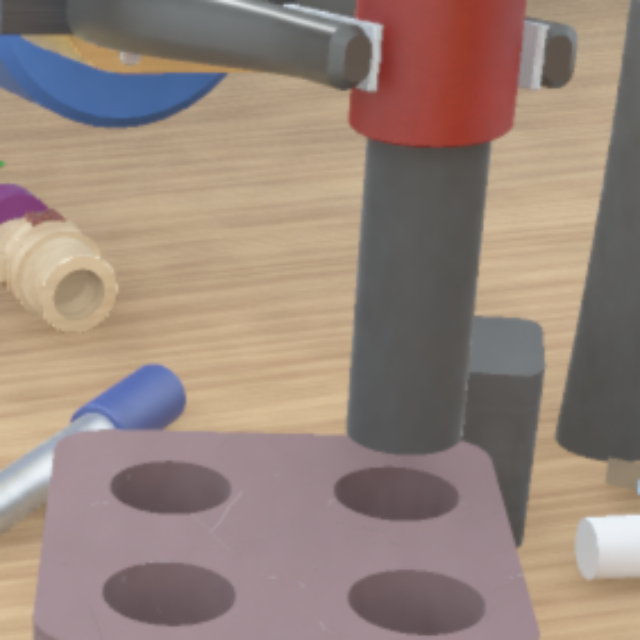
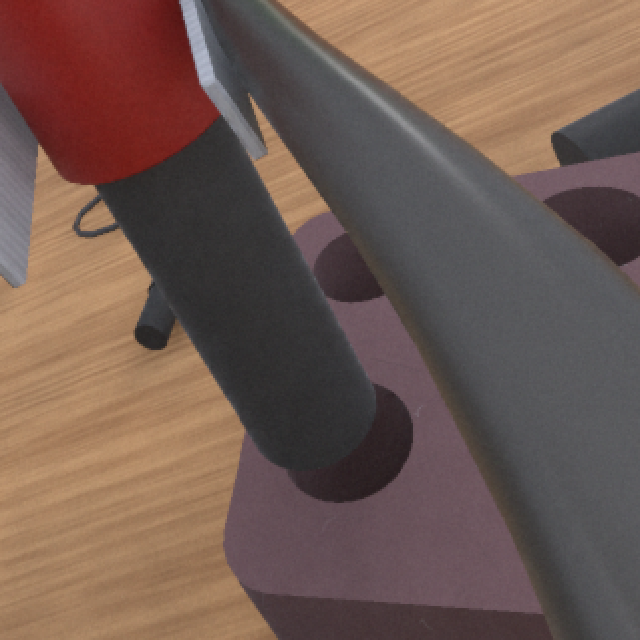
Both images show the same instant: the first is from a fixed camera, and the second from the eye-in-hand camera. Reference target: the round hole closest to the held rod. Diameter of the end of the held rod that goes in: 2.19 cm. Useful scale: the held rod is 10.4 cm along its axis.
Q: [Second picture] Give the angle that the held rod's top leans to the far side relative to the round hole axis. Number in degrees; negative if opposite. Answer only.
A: -0.3
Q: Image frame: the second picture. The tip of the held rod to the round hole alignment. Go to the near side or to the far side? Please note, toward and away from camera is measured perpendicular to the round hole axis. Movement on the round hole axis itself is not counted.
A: far side
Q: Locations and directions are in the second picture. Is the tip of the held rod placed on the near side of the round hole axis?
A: yes
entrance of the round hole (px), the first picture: [396, 493]
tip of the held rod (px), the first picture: [403, 431]
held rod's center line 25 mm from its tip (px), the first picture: [414, 310]
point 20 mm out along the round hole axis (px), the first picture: [405, 399]
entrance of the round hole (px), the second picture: [345, 437]
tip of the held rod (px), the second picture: [311, 410]
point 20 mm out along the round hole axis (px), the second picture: [298, 356]
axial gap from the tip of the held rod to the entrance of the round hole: 0.0116 m
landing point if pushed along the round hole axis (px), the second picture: [339, 456]
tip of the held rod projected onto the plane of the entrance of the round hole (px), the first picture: [398, 485]
